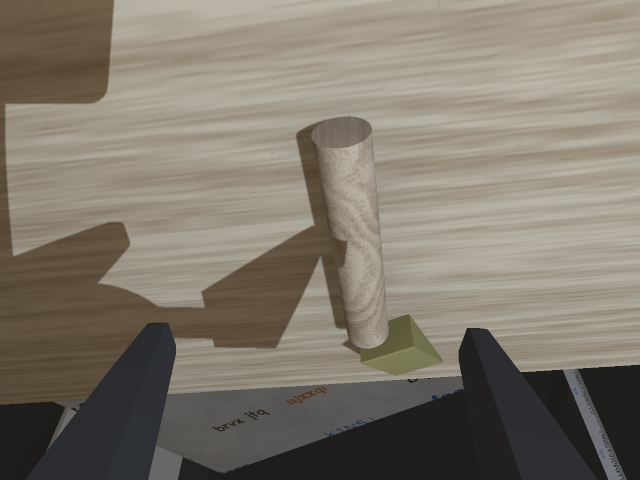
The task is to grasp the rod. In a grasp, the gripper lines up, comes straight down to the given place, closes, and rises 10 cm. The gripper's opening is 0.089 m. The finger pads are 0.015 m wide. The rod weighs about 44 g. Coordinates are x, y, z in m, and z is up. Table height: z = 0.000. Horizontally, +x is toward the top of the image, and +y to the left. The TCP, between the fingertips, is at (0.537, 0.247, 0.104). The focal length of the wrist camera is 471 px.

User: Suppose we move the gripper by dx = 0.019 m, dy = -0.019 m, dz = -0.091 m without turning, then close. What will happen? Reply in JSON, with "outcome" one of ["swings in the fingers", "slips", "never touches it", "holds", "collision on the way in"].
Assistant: {"outcome": "holds"}
